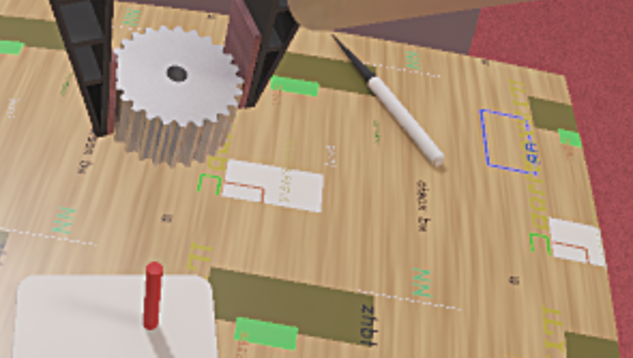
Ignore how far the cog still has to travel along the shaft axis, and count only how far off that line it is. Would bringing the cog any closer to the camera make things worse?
Yes

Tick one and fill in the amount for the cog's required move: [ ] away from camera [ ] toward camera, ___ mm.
Away from camera, 3.0 mm

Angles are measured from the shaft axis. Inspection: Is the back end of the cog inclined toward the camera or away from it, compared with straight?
The back end is inclined 9° toward the camera.

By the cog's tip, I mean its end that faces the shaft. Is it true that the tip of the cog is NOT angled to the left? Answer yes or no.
no

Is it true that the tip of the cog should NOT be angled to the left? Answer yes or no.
yes
